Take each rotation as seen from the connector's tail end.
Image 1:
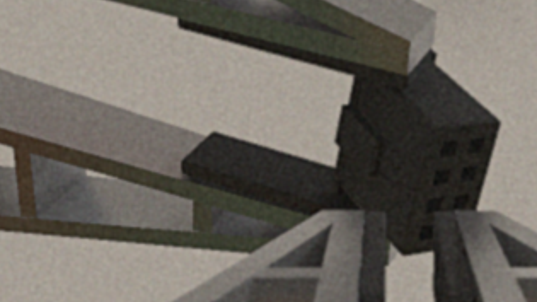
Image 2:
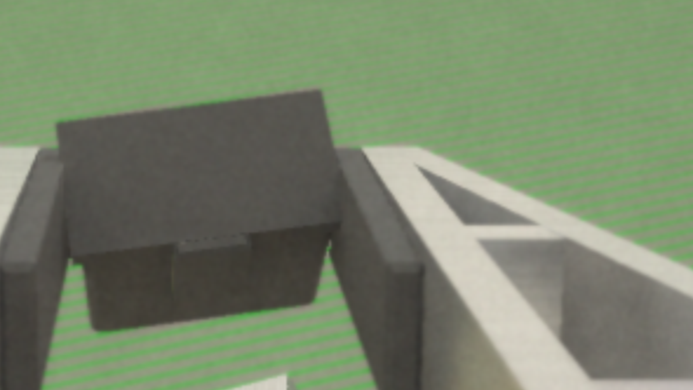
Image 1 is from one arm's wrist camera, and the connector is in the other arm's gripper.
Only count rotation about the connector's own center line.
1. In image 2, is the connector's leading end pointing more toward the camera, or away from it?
Away
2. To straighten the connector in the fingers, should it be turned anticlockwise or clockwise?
Clockwise
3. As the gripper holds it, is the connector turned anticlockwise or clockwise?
Anticlockwise
